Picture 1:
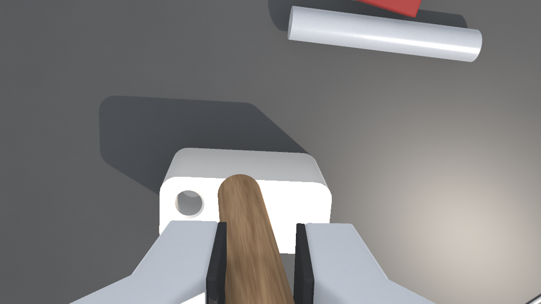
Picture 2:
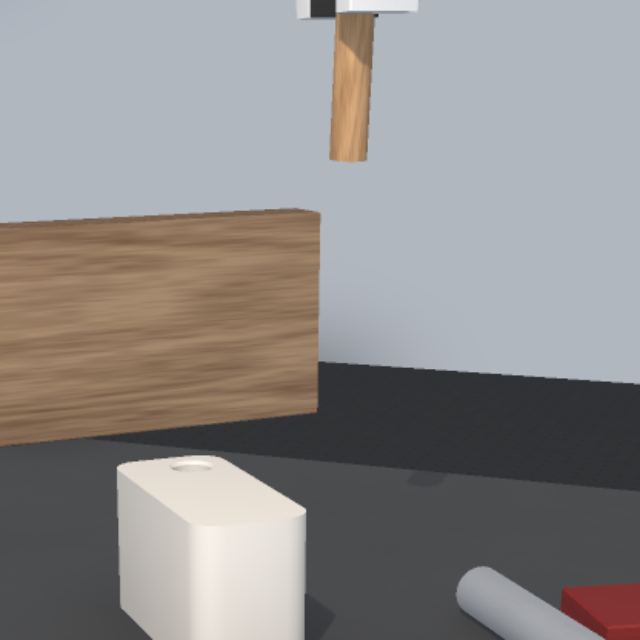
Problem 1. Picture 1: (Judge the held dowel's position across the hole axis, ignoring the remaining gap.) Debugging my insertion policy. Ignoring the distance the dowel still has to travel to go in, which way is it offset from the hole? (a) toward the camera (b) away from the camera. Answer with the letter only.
a

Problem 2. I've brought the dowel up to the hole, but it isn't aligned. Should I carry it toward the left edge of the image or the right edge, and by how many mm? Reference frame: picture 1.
The left edge, 14.3 mm

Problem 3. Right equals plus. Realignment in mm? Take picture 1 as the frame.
-14.3 mm

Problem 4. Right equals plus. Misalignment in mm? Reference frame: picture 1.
14.3 mm

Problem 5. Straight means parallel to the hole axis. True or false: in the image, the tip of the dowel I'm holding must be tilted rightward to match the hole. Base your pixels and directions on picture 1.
True
